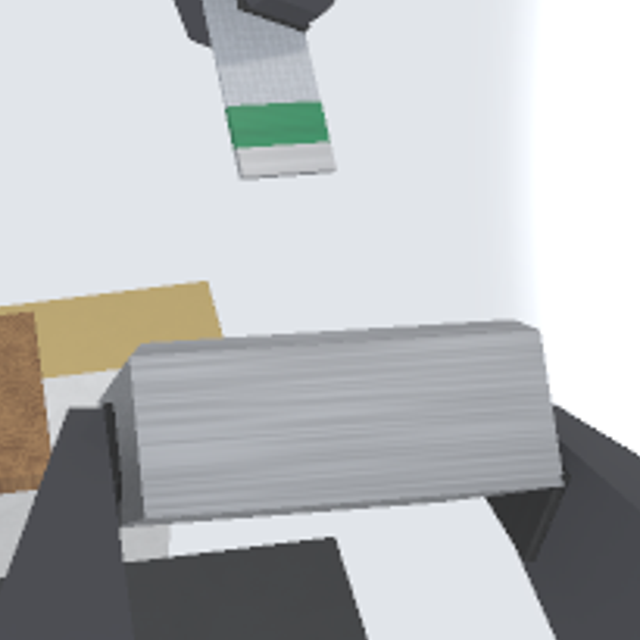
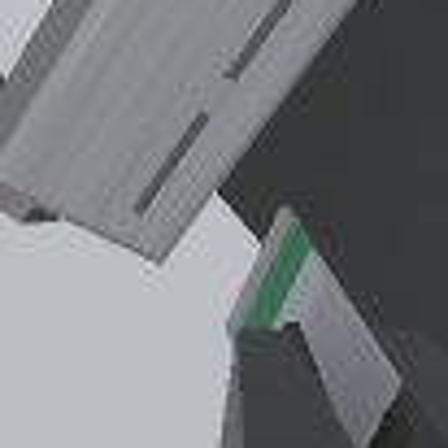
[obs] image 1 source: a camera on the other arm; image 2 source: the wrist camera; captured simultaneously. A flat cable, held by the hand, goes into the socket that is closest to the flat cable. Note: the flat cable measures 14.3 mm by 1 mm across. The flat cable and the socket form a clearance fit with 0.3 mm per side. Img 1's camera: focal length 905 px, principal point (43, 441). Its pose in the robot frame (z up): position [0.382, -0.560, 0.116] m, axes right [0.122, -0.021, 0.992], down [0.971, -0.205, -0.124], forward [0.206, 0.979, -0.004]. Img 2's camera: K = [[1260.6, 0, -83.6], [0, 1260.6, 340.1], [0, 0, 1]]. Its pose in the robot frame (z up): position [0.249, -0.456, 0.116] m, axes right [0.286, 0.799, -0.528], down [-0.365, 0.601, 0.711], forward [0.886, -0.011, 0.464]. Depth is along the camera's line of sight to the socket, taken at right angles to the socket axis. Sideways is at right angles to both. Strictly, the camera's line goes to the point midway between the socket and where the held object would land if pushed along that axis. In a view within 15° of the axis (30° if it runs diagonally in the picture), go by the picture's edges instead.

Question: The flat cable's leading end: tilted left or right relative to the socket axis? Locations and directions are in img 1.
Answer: Right

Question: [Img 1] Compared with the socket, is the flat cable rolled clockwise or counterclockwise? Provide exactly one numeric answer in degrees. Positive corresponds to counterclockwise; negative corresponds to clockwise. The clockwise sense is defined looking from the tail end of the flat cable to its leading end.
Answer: 10

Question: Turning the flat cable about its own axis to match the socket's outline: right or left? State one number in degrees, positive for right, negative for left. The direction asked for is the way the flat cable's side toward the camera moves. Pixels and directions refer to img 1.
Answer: -10

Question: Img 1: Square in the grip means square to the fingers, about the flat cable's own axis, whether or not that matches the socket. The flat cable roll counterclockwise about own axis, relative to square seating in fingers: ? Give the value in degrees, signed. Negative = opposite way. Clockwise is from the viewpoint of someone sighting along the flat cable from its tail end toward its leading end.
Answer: -18

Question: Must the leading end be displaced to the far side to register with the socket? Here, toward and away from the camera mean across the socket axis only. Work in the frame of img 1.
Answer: No
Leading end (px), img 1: (288, 174)
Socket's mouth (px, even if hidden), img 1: (351, 359)
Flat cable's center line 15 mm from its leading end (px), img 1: (265, 70)
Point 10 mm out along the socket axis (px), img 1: (342, 284)
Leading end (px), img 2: (256, 269)
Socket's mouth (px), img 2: (171, 165)
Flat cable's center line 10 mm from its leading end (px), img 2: (281, 314)
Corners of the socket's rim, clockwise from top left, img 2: (200, 112), (212, 118), (143, 216), (131, 211)
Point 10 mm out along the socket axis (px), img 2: (183, 206)
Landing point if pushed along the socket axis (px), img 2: (213, 151)
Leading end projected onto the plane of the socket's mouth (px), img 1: (312, 367)

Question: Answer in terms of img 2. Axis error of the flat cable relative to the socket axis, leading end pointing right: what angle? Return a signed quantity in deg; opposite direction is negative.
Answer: -4
